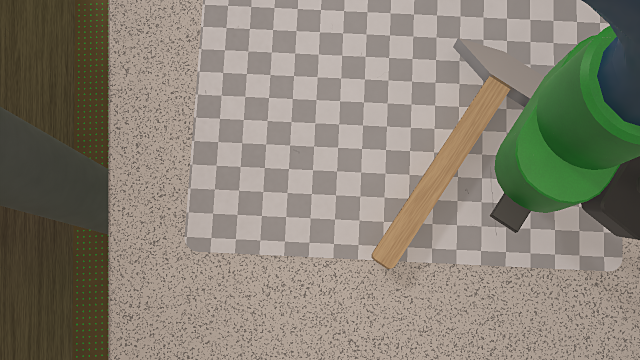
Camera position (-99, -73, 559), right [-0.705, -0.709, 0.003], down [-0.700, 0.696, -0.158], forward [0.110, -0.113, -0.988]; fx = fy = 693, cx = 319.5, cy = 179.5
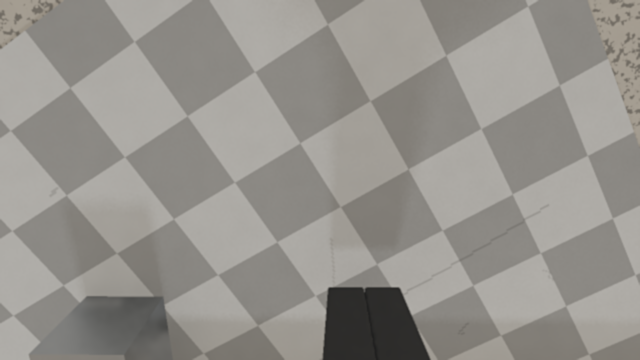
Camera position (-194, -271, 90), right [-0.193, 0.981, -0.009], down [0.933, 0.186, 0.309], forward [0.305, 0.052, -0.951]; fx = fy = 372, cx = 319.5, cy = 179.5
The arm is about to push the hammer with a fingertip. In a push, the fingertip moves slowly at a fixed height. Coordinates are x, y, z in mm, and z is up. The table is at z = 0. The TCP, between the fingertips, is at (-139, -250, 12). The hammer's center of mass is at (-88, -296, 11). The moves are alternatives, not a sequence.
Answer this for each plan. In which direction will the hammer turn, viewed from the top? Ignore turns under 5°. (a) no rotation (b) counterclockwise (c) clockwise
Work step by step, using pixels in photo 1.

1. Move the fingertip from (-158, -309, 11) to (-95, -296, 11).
Center of mass: (500, 87)
Path: (574, 135) to (507, 92)
Looking along the push, its line passes 1 mm left of the center of mass.
That leaves almost no lever to turn it.
Answer: a

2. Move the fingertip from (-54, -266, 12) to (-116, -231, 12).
Center of mass: (500, 87)
Path: (445, 82) to (472, 165)
Looking along the push, its line passes 43 mm right of the center of mass.
Pushing on the right turns it counterclockwise.
Answer: b

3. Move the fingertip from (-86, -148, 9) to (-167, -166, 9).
Center of mass: (500, 87)
Path: (372, 211) to (461, 268)
Looking along the push, its line passes 144 mm right of the center of mass.
Pushing on the right turns it counterclockwise.
Answer: b

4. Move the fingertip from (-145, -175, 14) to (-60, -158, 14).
Center of mass: (500, 87)
Path: (450, 239) to (358, 178)
Looking along the push, its line passes 129 mm left of the center of mass.
Pushing on the left turns it clockwise.
Answer: c

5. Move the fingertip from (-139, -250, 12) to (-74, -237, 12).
Center of mass: (500, 87)
Path: (508, 168) to (438, 123)
Looking along the push, its line passes 55 mm left of the center of mass.
Pushing on the left turns it clockwise.
Answer: c
